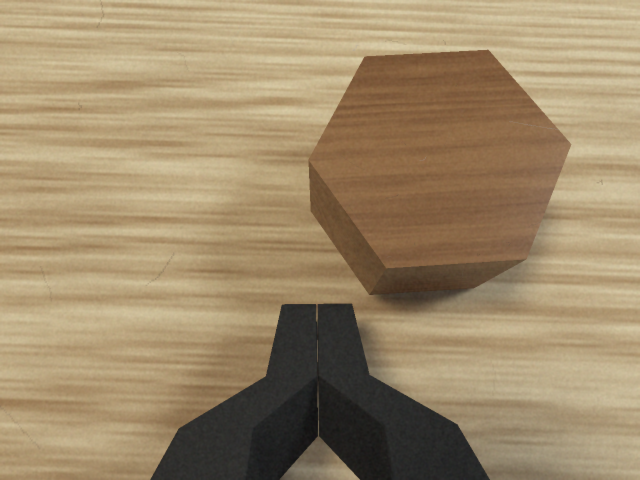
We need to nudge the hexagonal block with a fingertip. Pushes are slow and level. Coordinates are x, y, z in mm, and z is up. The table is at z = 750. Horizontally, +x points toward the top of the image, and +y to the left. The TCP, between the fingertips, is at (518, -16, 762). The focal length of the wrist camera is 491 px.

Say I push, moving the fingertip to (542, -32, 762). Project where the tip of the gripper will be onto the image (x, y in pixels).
(374, 243)

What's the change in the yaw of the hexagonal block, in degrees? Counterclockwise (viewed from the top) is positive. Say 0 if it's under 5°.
0

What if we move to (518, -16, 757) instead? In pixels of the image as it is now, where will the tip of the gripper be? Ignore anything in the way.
(317, 335)
